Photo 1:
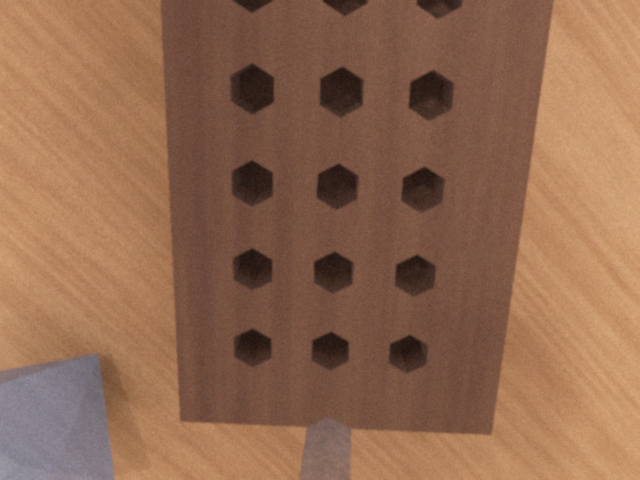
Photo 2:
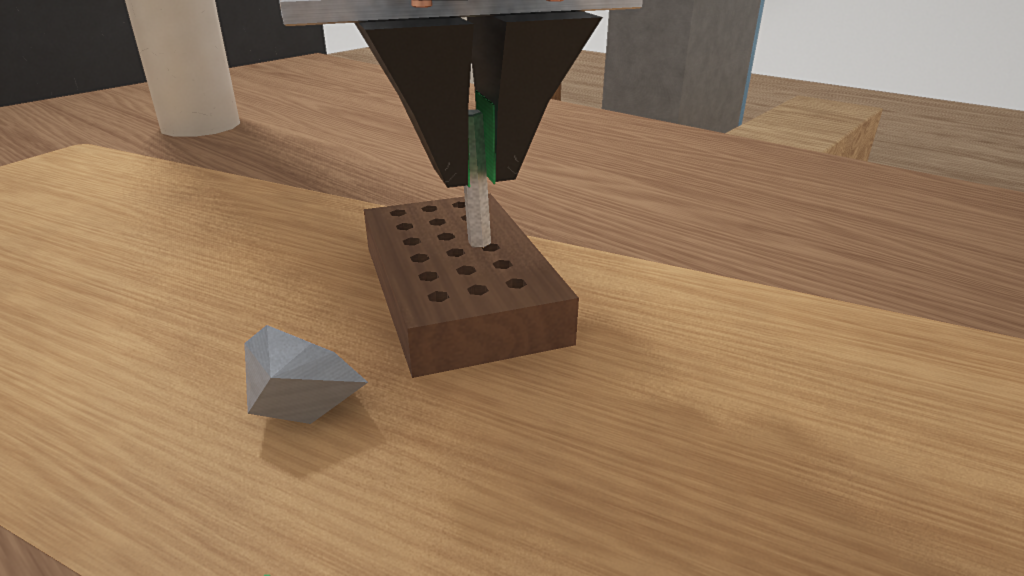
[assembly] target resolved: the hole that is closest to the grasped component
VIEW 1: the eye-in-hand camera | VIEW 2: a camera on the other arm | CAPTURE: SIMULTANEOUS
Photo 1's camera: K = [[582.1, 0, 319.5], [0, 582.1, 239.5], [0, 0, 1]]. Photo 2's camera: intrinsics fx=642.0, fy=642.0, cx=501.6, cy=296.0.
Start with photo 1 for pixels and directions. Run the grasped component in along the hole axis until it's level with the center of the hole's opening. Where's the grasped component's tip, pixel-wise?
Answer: (329, 370)
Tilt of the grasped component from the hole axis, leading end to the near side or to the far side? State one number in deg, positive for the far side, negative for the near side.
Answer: 1
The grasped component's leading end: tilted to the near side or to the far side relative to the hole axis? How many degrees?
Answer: Far side, 1°
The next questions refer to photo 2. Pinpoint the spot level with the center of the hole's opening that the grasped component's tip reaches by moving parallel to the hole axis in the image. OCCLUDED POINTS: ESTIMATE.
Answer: (481, 295)
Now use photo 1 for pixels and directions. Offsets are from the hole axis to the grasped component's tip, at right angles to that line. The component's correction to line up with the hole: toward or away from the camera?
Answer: Toward
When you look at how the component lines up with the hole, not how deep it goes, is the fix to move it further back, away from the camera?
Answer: No
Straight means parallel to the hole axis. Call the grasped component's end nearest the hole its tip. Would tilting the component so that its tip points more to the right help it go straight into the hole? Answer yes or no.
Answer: no
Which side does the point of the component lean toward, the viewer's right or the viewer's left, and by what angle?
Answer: The viewer's right, 2°
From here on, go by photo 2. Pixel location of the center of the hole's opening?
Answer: (477, 289)
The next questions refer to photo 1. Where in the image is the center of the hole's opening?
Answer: (330, 351)
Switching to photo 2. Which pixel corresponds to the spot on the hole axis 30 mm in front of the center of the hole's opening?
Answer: (475, 210)
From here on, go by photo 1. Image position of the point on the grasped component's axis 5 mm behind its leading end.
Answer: (326, 458)
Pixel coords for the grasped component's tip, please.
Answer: (328, 437)
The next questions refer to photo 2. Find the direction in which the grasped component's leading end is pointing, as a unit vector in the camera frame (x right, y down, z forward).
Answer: [0.05, 0.86, 0.50]
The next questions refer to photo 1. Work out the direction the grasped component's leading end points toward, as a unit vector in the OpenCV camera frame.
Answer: [0.06, -0.28, 0.96]
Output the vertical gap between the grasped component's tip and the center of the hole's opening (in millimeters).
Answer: 19.8 mm
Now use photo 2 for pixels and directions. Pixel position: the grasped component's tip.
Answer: (479, 243)
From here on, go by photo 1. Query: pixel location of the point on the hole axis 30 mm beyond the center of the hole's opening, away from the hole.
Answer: (328, 460)
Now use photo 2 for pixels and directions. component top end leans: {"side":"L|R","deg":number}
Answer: {"side":"L","deg":3}
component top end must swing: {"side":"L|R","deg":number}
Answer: {"side":"R","deg":3}
